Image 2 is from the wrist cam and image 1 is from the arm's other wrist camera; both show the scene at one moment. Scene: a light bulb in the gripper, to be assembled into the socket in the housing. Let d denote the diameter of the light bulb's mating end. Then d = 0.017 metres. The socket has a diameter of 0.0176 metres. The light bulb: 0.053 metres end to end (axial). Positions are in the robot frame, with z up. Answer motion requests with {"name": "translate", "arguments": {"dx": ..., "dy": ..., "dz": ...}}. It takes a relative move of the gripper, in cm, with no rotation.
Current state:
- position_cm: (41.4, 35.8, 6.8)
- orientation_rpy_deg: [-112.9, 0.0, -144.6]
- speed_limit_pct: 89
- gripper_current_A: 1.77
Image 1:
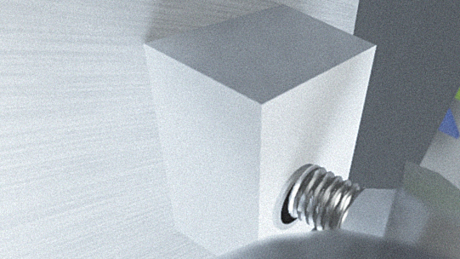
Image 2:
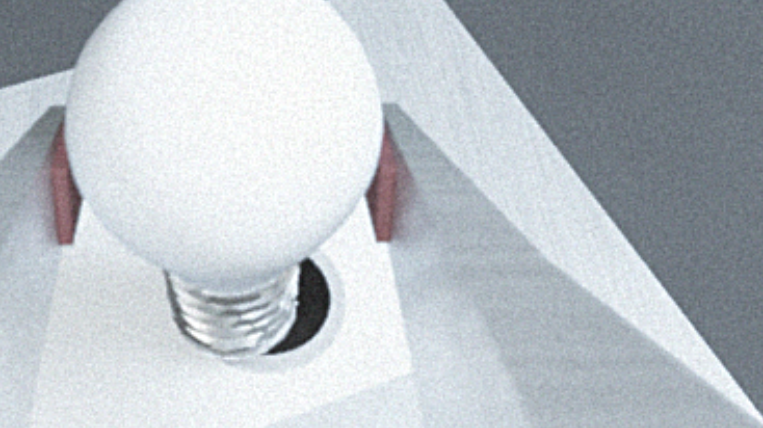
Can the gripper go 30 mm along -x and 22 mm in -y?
{"name": "translate", "arguments": {"dx": -3.0, "dy": -2.2, "dz": 0.0}}
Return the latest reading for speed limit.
89%
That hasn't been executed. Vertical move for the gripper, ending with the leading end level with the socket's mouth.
{"name": "translate", "arguments": {"dx": 0.0, "dy": 0.0, "dz": -0.2}}
